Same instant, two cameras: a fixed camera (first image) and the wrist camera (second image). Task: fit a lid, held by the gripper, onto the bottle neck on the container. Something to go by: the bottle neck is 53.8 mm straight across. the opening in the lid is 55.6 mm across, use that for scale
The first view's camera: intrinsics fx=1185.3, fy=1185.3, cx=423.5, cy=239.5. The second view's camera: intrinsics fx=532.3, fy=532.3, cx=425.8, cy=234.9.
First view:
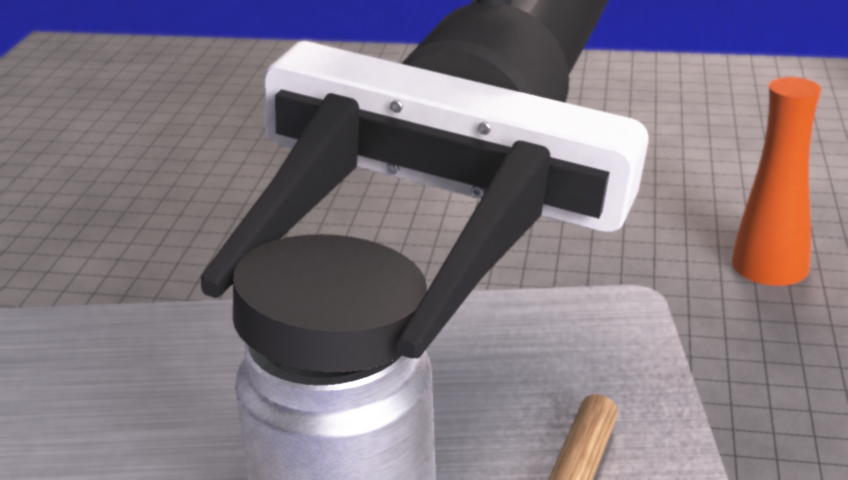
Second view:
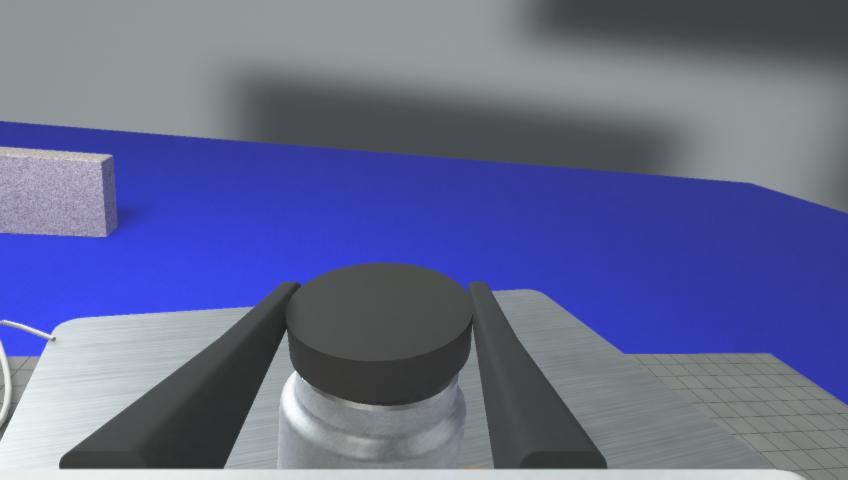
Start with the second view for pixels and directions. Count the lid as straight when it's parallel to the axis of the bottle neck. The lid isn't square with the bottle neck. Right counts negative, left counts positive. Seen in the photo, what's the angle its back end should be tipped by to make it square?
-6°

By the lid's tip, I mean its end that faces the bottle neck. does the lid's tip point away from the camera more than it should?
yes

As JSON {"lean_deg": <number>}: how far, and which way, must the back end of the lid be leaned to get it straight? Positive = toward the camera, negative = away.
{"lean_deg": -5}
